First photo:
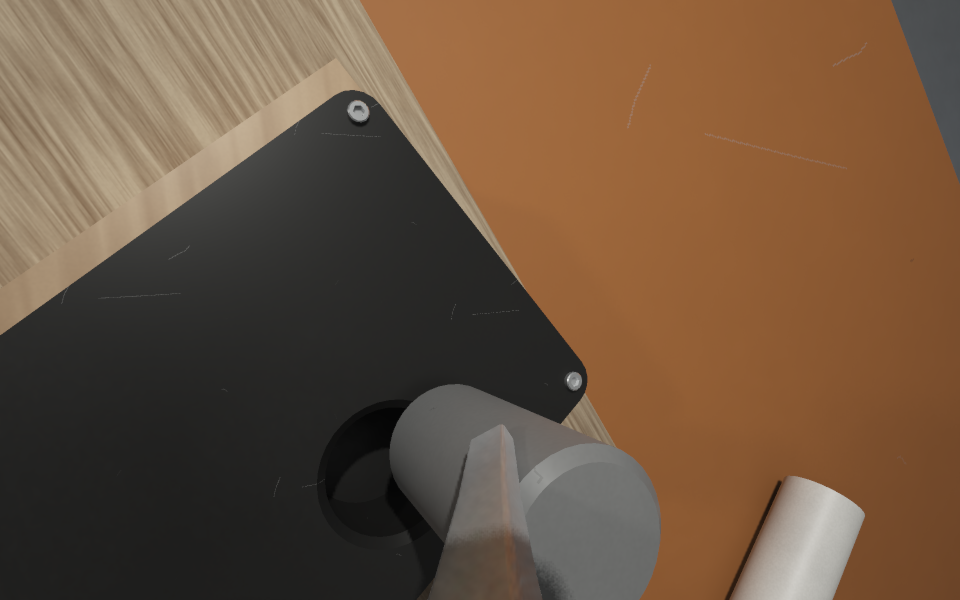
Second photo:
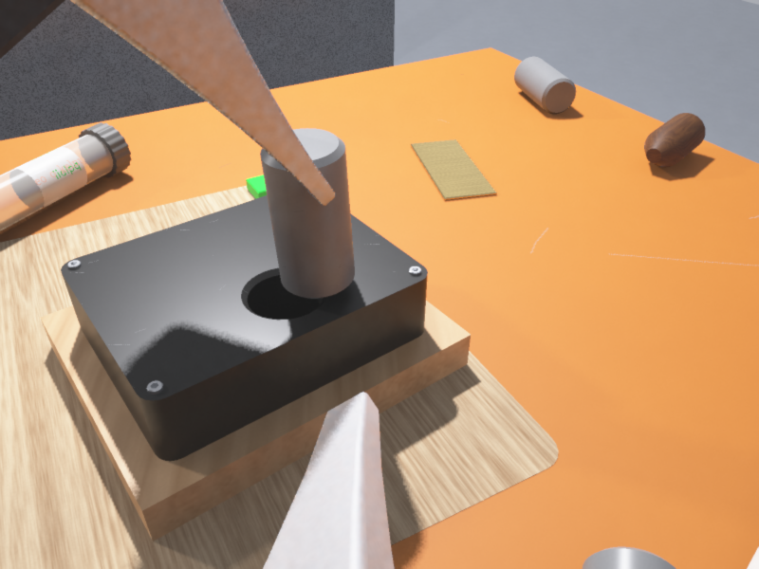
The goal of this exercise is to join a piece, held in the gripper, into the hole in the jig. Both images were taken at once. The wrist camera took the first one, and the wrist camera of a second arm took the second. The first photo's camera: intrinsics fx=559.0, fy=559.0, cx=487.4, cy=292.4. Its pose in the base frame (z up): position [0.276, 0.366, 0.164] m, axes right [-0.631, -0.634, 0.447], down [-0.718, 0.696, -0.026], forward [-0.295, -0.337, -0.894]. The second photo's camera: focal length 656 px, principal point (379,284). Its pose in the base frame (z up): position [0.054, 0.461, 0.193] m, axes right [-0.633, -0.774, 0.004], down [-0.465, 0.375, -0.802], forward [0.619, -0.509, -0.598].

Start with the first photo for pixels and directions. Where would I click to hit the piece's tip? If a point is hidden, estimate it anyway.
(447,444)
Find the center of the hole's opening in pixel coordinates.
(392,473)
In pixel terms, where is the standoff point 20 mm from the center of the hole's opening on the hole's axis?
(424,502)
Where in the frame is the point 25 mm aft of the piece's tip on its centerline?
(495,480)
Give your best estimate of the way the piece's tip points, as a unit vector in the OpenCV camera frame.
[-0.41, -0.01, 0.91]
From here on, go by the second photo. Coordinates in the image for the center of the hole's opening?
(285,292)
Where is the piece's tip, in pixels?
(318,278)
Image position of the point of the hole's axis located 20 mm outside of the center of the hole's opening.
(280,246)
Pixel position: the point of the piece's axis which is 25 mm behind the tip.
(311,222)
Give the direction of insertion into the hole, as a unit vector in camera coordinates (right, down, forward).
[0.00, 0.80, 0.60]
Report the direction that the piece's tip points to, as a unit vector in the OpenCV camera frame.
[0.04, 0.78, 0.62]
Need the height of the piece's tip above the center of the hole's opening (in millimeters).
3.0
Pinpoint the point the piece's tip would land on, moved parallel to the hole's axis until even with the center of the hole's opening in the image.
(318,284)
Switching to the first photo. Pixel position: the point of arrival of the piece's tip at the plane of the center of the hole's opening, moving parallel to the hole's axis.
(442,441)
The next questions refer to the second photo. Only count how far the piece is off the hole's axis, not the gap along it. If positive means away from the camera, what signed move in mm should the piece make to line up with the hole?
-2.8 mm
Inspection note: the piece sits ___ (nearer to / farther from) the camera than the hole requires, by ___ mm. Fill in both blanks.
Farther from, 2.8 mm
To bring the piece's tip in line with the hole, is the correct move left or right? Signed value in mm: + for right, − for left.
-12.7
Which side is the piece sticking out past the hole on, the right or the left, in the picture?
right
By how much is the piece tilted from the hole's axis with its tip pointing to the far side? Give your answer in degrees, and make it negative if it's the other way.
1.6
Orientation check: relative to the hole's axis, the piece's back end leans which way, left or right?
left
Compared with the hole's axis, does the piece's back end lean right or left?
left
